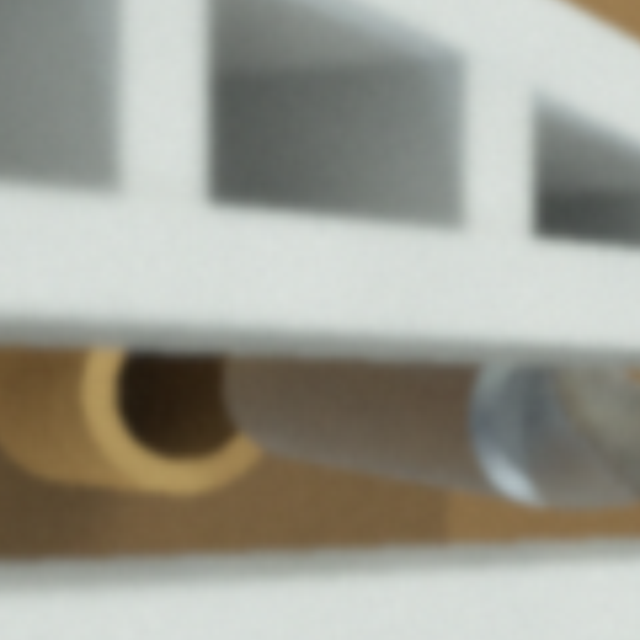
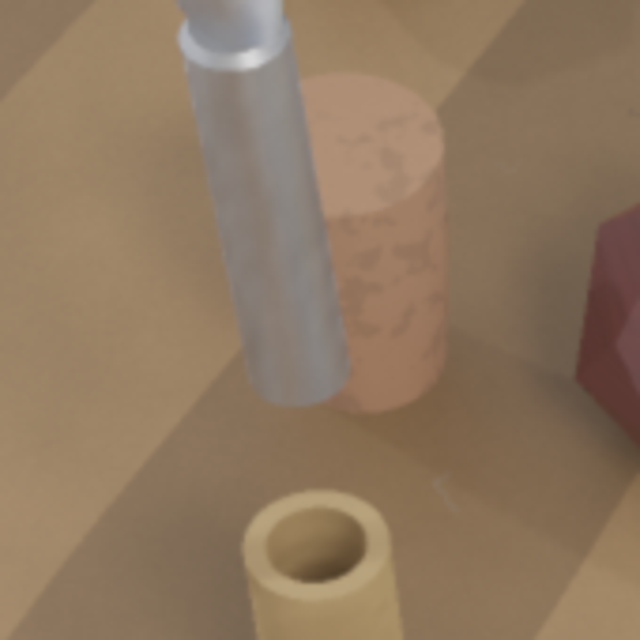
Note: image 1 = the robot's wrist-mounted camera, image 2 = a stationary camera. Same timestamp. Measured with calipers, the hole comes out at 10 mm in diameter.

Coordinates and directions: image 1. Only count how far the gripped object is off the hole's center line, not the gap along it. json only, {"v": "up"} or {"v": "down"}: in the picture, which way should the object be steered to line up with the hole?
{"v": "down"}
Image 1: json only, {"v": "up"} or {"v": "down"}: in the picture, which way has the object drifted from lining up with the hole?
{"v": "up"}
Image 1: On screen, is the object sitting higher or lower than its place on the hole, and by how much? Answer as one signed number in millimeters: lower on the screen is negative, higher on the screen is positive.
+0.7 mm
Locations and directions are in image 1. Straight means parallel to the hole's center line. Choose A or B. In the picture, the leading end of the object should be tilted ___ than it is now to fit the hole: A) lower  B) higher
A
